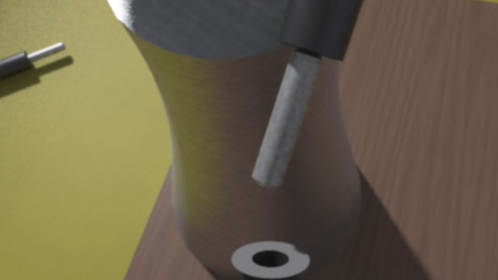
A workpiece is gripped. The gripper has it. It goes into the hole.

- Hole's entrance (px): (270, 258)
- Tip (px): (265, 184)
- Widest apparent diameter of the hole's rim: 37 px
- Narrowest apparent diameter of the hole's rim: 18 px
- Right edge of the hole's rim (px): (289, 259)
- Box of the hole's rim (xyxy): [251, 250, 289, 267]
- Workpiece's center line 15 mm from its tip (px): (301, 74)
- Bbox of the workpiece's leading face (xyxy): [255, 180, 275, 188]
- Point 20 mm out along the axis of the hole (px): (272, 103)
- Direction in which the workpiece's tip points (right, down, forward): [-0.30, 0.94, 0.17]
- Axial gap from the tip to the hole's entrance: 8.6 mm
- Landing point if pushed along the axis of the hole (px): (264, 245)
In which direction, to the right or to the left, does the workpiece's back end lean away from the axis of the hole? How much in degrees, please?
17° right
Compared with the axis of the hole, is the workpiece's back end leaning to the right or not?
Yes
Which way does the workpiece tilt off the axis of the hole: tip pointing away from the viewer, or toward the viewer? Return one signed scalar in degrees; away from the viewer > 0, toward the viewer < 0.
-5
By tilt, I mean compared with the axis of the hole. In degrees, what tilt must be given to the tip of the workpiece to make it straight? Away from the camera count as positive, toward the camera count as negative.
+5°
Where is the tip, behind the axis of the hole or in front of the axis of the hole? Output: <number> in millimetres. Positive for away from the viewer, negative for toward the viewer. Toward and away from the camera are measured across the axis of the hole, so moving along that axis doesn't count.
+3.9
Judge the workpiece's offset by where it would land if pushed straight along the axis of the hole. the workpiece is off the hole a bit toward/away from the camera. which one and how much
away, 3.9 mm
